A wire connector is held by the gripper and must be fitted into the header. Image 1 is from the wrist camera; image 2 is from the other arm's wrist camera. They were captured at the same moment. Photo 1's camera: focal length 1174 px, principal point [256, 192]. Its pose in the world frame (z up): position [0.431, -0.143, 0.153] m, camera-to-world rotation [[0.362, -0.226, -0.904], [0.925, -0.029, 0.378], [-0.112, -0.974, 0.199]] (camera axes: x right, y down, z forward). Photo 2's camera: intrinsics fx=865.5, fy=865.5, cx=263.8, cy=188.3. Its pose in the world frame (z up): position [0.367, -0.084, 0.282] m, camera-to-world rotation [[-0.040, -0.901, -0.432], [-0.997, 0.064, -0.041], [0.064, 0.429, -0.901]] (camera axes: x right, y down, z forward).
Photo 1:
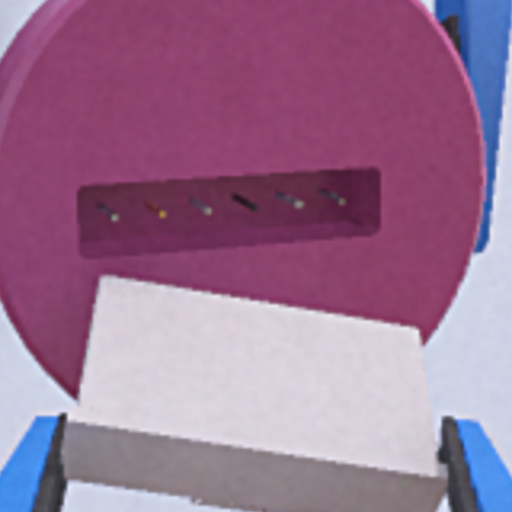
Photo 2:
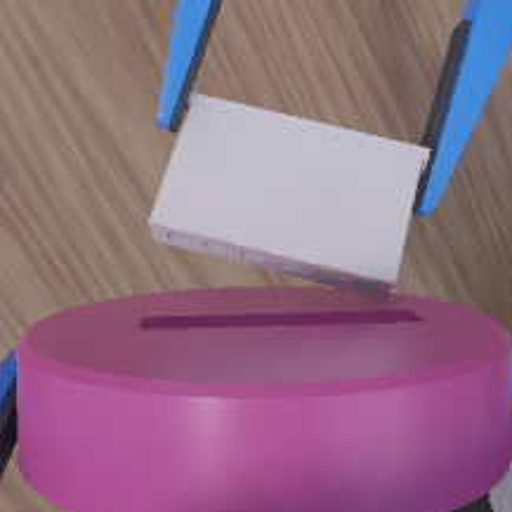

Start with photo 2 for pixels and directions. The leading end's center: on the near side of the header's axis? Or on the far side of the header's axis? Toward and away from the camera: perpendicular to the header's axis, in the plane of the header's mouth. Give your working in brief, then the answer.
Photo 2: leading end at [269, 261], header at [280, 319]
Photo 1: leading end at [255, 326], header at [235, 211]
Let g be the gap along the axis, d the offset away from photo 2's camera, and s the offset to the right in photo 2
s ≈ -1.6 mm
In photo 2 it looks 8.9 mm out along the axis: 0.98 g + 0.19 d = 8.9
In photo 1 it looks 10.7 mm across the axis (down is positive): 0.88 d + 0.47 s = 10.7
Solving: g = 6.6 mm, d = 13.0 mm
=> far side

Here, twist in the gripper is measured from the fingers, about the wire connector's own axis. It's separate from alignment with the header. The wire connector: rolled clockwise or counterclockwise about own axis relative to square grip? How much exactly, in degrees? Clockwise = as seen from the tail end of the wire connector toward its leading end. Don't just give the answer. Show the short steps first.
Across its leading end, its midline runs from [150, 231] to [392, 293]
Square in the fingers, that would run from [150, 222] to [386, 300]
So it's rolled about 12° clockwise
=> 12 degrees clockwise

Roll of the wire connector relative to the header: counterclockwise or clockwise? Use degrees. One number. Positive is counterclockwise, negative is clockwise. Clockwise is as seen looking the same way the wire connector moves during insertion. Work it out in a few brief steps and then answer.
Across its leading end, its midline runs from [150, 231] to [392, 293]
Matched to the header, that would run from [149, 224] to [388, 298]
So it's rolled about 8° clockwise
=> -8

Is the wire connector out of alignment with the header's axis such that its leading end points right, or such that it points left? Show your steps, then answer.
Leading end at [269, 261]
20 mm back along its center line: [300, 151]
If it were straight, that would be at [268, 133]
The difference has a component of 33.0 px right
At about 6.25 px/mm, that's 33.0 / 6.25 = 5.3 mm
Its tail end leans asin(5.3 / 20) = 15° that way, so its leading end points left
=> left

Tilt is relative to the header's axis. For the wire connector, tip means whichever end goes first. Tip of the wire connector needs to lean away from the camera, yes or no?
Yes

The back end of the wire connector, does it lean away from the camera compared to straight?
Yes
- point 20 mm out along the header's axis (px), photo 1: [293, 246]
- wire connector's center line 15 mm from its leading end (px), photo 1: [254, 418]
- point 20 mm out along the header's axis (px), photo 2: [279, 177]
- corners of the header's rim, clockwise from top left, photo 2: [141, 317], [410, 309], [427, 321], [137, 330]
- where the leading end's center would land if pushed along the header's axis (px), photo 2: [270, 303]
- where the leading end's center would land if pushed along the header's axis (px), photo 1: [238, 312]

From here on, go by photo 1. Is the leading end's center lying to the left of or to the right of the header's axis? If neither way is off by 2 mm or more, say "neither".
neither
